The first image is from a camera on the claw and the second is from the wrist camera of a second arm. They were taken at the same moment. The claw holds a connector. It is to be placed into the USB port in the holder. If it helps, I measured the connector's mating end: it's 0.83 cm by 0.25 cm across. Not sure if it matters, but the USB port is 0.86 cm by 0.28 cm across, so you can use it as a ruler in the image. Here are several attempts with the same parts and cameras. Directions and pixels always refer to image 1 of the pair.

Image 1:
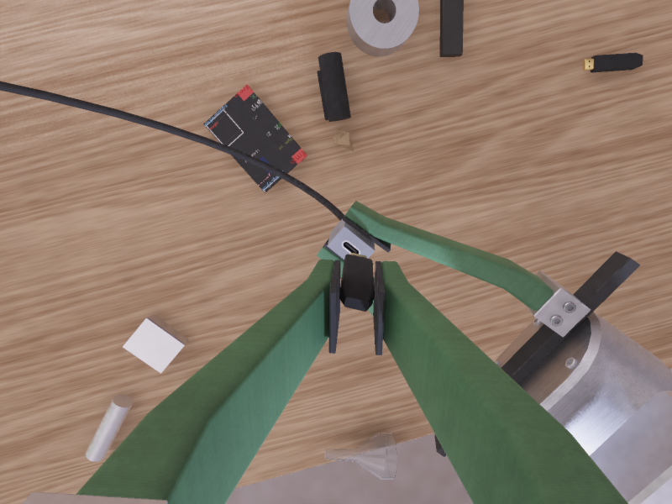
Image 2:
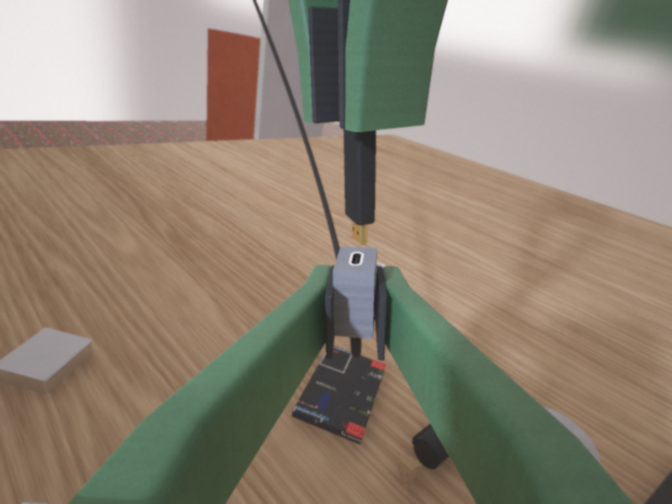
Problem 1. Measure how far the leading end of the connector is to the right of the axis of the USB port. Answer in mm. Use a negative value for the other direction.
3.4

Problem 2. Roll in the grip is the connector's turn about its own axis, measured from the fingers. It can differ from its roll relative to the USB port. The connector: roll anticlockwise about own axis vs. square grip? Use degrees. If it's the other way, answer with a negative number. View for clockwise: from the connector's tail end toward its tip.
-11.8

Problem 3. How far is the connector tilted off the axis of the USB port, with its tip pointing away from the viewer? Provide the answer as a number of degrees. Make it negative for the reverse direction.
-0.6

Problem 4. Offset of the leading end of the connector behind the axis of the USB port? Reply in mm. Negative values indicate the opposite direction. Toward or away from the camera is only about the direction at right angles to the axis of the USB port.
1.0

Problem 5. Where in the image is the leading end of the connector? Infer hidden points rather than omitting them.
(358, 256)

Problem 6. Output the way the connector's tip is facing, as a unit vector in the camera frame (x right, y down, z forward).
[0.06, -0.33, 0.94]

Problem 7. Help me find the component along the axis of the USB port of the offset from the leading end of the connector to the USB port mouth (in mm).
7.7 mm

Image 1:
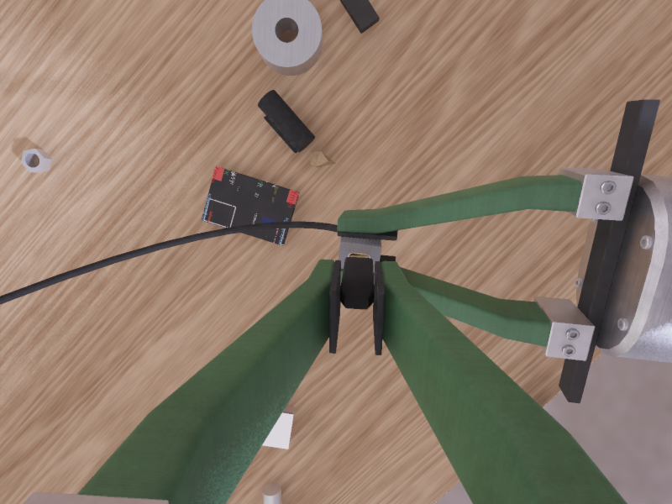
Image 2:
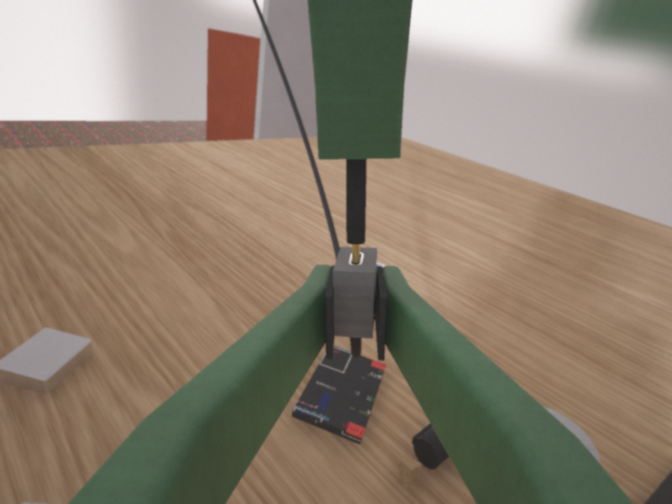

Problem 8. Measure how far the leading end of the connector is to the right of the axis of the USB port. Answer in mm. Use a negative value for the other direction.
0.0

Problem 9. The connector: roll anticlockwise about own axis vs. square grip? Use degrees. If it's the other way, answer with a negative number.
-1.7

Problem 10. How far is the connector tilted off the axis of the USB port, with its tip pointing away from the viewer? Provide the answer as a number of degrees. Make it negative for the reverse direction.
0.1

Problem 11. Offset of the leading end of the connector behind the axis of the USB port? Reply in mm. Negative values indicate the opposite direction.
0.1

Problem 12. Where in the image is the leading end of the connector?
(359, 257)

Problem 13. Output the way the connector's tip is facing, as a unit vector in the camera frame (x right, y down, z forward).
[0.07, -0.32, 0.95]

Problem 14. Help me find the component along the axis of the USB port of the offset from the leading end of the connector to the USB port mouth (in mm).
0.2 mm
